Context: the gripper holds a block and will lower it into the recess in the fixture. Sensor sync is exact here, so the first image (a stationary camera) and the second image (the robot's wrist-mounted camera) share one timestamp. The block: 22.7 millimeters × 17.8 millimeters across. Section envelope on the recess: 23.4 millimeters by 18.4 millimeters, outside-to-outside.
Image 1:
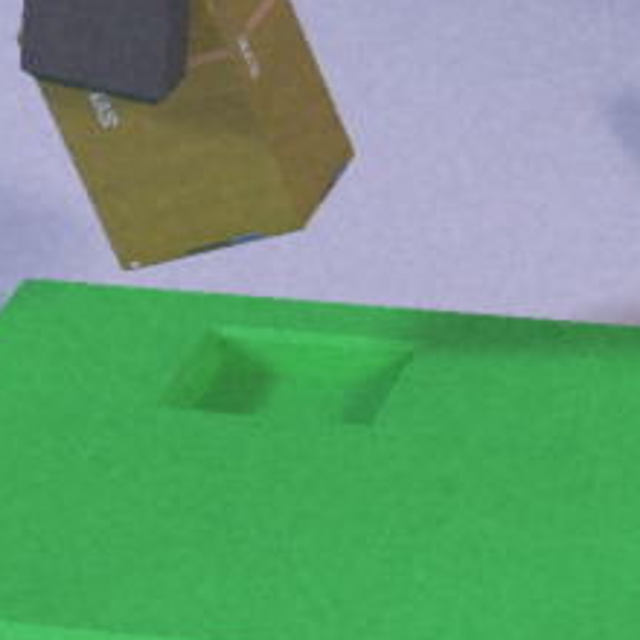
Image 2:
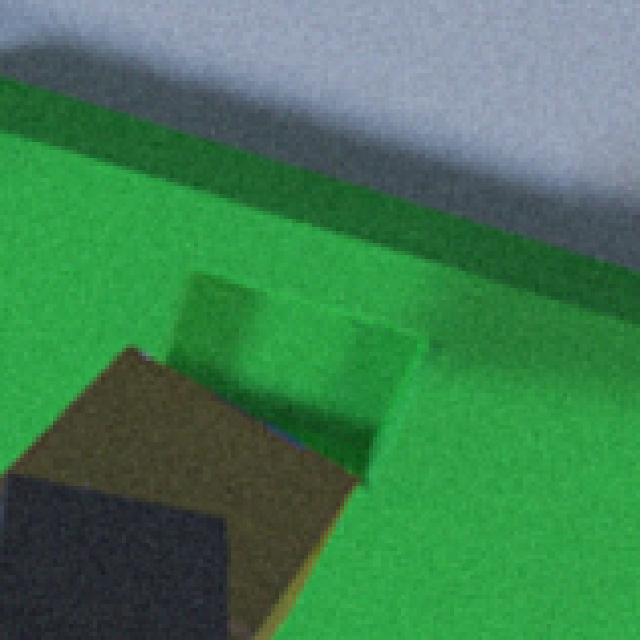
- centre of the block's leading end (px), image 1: (241, 215)
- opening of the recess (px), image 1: (290, 373)
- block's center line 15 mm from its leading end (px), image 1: (188, 95)
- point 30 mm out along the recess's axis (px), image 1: (272, 126)
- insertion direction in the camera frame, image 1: [0.03, 0.89, 0.45]
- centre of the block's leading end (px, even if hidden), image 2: (216, 476)
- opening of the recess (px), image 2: (284, 383)
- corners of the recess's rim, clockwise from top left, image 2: (193, 275), (430, 346), (366, 481), (148, 417)
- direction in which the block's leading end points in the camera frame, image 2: [0.46, -0.56, 0.69]
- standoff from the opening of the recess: 18 mm
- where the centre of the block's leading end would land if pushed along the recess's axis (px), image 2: (240, 353)
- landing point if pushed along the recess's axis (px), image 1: (252, 362)

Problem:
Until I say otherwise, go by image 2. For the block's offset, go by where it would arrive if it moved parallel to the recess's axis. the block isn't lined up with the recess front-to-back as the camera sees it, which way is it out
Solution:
forward, toward the camera

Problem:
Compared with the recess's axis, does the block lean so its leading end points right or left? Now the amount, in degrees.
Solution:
right, 19 deg

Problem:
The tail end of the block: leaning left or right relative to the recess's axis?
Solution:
left

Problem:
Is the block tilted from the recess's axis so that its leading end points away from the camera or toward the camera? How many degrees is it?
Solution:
away, 1 deg

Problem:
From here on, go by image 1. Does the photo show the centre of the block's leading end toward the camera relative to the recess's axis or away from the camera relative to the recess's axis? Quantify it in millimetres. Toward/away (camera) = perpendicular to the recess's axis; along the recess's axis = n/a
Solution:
away, 4 mm

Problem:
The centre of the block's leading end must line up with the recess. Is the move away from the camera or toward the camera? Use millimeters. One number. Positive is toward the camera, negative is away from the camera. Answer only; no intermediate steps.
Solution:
+4
